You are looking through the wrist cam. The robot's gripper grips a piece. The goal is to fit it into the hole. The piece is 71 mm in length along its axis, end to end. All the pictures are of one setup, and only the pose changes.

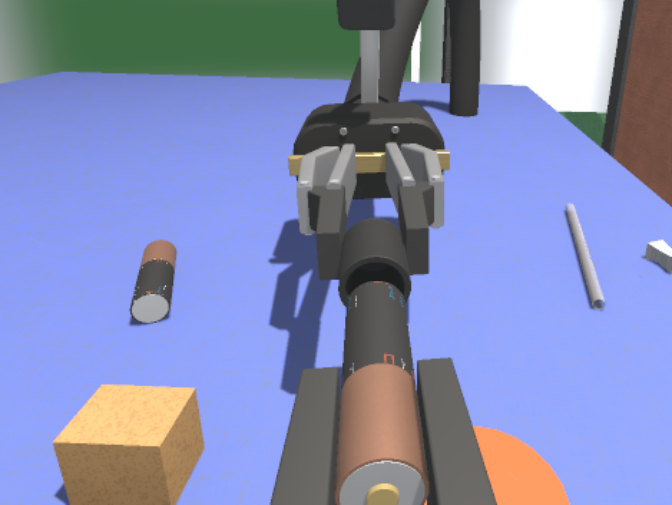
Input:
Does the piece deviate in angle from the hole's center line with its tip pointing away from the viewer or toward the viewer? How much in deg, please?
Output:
0.0 deg
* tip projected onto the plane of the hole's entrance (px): [375, 288]
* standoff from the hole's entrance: 11.1 mm

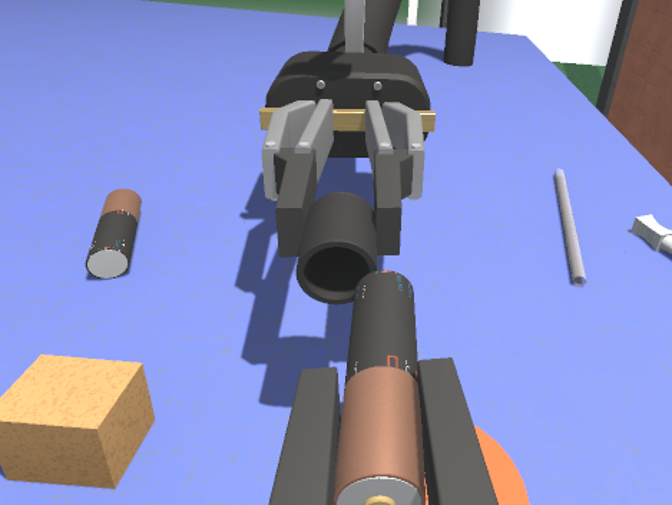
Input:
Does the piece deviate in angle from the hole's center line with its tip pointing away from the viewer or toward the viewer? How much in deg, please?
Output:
0.1 deg away
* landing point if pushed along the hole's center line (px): [384, 292]
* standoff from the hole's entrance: 0.6 mm

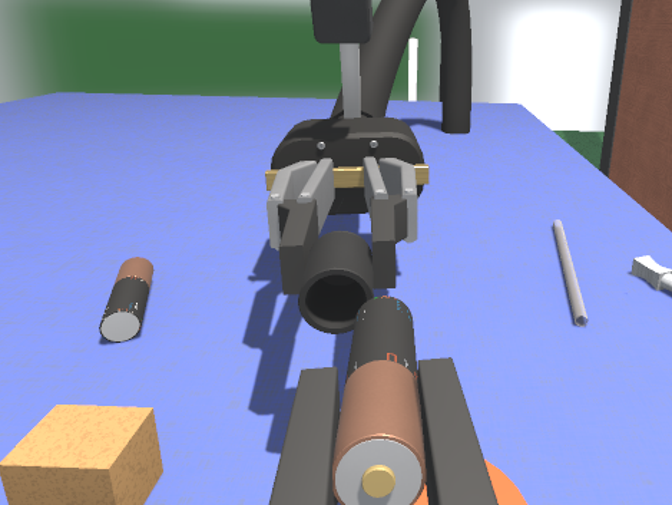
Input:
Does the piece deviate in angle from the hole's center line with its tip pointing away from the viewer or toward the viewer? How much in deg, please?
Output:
6.7 deg away
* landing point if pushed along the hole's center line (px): [383, 311]
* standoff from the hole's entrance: 7.5 mm

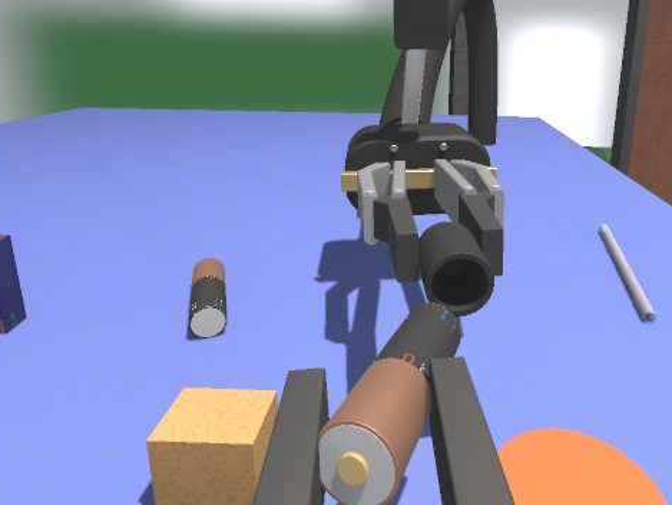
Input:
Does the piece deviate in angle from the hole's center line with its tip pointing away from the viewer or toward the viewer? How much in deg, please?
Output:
14.6 deg away
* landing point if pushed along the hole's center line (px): [427, 308]
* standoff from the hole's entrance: 15.5 mm

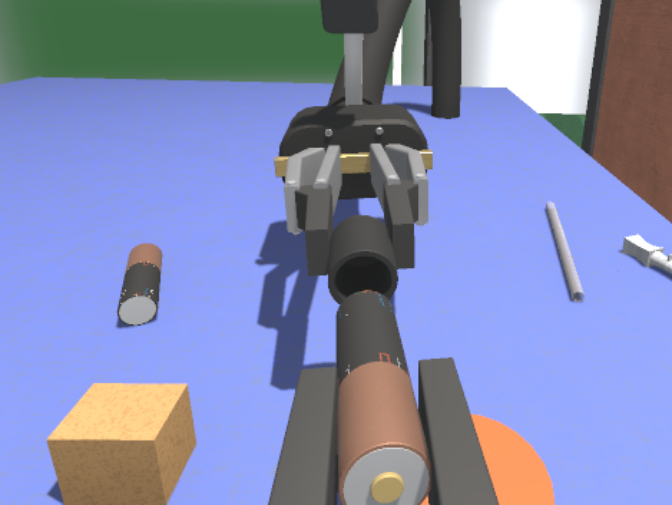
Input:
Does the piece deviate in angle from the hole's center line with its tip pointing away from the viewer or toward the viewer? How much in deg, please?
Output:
5.0 deg away
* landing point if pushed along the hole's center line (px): [363, 287]
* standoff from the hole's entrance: 19.0 mm

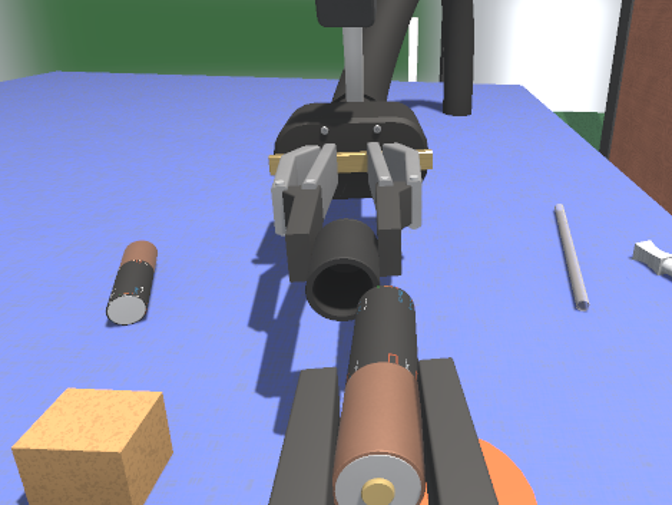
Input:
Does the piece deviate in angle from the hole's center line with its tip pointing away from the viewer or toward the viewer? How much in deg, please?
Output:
2.9 deg away
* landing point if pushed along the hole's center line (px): [385, 296]
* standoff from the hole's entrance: 9.0 mm

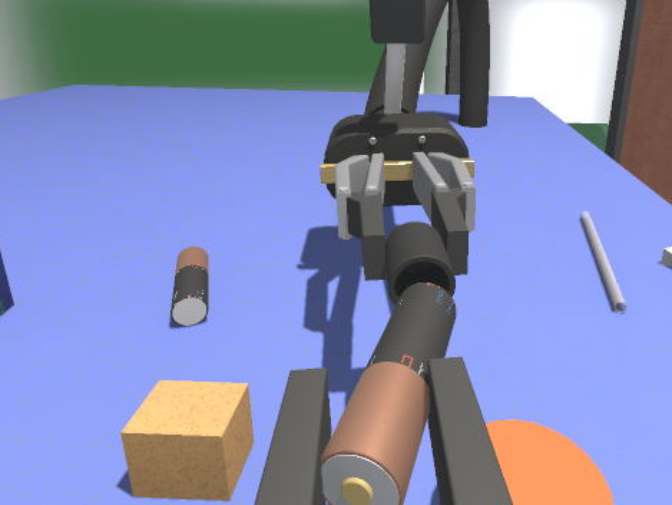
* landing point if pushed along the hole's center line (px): [421, 276]
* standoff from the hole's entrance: 21.8 mm
